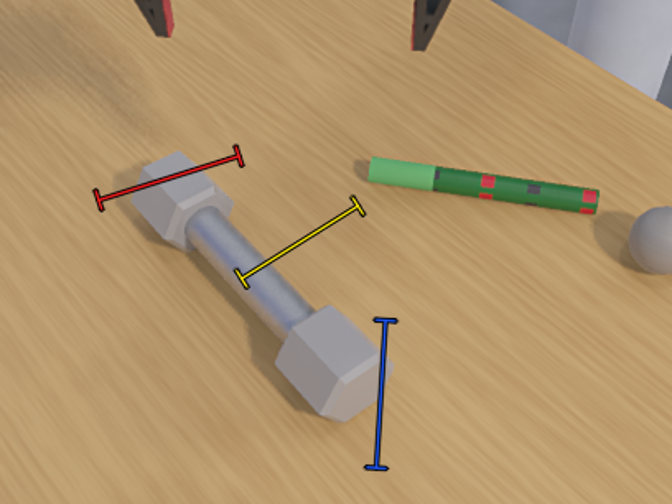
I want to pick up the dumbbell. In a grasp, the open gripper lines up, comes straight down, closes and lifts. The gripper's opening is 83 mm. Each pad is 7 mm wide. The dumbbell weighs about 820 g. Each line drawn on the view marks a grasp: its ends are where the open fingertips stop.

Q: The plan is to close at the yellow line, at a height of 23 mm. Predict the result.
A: A finger hits the dumbbell on the way in.
